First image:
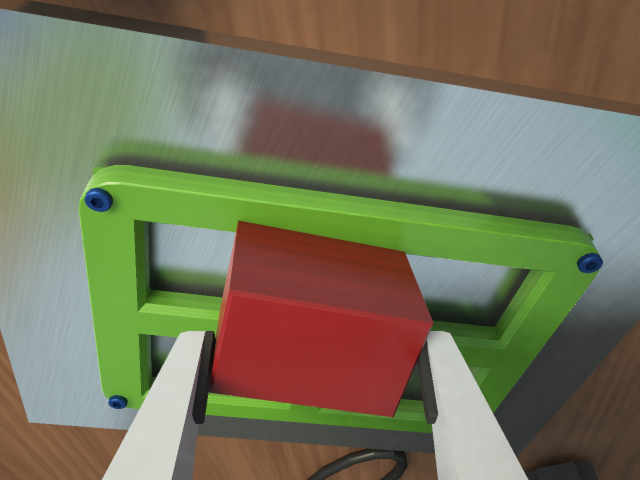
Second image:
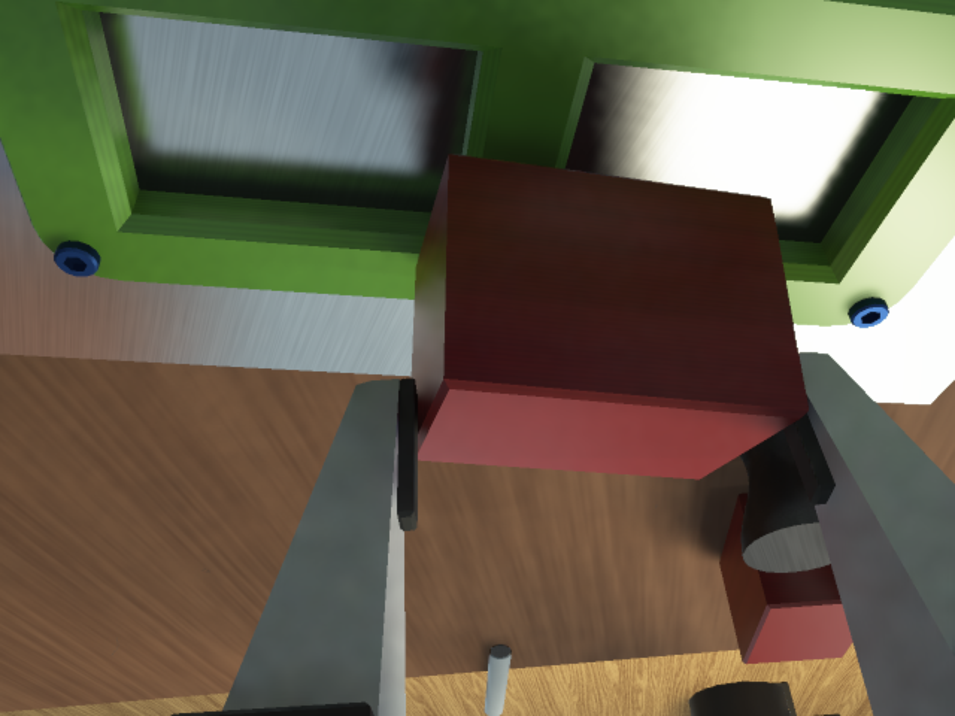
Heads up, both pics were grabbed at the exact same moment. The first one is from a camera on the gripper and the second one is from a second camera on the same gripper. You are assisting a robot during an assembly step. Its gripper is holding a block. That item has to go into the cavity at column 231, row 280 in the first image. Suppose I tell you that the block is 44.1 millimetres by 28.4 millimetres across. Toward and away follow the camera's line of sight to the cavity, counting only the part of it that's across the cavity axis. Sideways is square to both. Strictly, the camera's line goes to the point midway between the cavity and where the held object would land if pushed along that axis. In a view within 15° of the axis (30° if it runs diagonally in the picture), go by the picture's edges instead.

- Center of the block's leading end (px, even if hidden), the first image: [310, 280]
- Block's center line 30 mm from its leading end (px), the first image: [317, 354]
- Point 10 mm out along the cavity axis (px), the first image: [228, 308]
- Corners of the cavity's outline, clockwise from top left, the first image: [142, 226], [327, 249], [306, 325], [144, 308]
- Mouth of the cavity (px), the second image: [730, 186]
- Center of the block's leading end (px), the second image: [580, 230]
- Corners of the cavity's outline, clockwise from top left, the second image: [596, 71], [947, 107], [833, 274], [544, 253]
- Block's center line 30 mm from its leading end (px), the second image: [591, 425]
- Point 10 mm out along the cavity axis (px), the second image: [746, 234]
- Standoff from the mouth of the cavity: 3.6 mm
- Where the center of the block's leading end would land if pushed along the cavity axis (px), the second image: [577, 213]
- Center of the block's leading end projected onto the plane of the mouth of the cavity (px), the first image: [310, 270]

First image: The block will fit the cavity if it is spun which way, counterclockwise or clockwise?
counterclockwise

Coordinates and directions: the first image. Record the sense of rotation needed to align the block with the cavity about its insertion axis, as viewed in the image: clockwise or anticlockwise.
anticlockwise

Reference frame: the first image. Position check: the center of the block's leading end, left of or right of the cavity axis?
Right

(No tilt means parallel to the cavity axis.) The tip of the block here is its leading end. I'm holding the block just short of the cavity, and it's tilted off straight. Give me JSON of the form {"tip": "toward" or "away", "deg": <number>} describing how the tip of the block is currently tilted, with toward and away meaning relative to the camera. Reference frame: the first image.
{"tip": "away", "deg": 14}

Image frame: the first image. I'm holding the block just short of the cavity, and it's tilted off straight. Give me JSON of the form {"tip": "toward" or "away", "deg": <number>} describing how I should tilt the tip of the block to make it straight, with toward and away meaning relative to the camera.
{"tip": "toward", "deg": 14}

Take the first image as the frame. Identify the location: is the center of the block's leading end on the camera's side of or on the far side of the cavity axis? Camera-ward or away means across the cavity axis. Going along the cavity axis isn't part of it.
Camera's side

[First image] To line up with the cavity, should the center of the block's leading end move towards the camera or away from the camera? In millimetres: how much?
Away, 5.6 mm

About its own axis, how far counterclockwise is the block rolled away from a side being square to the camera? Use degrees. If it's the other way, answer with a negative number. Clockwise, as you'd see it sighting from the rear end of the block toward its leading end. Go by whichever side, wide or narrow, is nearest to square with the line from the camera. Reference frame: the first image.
-18

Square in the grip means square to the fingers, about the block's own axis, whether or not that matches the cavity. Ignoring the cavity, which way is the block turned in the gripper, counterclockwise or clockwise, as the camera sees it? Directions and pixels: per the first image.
It's turned clockwise in the gripper.

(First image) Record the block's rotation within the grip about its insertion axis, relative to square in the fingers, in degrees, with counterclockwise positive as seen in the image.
-14°

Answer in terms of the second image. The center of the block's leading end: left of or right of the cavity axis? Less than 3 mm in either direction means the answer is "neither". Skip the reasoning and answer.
Left

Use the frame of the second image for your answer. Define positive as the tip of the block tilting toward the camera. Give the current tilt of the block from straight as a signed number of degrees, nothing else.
12

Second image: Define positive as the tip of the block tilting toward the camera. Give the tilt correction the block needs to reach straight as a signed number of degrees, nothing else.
-12
